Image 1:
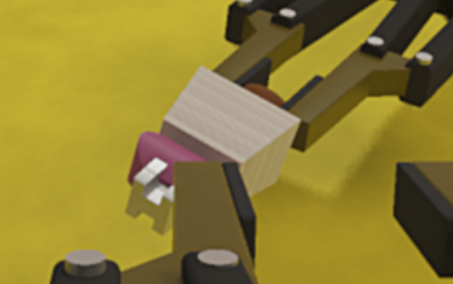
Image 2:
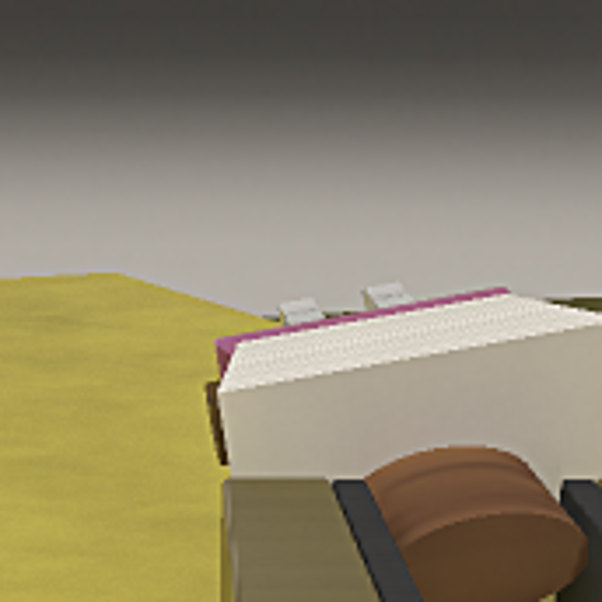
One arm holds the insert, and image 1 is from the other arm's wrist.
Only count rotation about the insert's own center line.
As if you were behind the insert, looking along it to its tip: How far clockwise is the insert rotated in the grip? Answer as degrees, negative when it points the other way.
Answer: -10
